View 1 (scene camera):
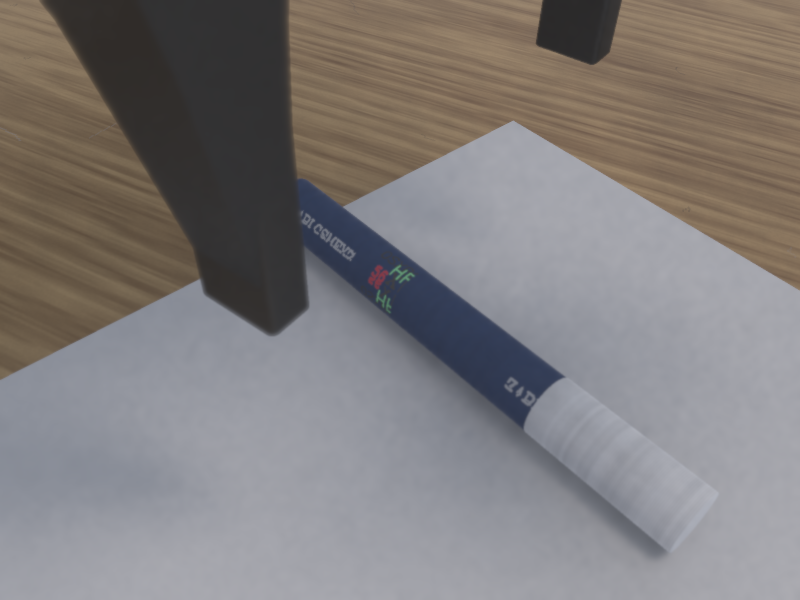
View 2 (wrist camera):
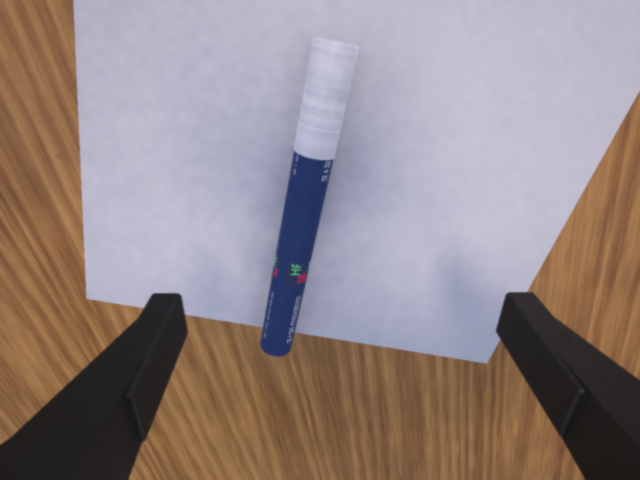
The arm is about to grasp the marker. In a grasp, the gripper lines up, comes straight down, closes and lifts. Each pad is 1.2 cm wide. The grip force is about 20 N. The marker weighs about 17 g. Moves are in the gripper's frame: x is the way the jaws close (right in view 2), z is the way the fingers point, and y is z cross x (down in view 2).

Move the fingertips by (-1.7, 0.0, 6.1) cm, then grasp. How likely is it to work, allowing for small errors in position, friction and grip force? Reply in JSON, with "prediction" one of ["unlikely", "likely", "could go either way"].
{"prediction": "could go either way"}
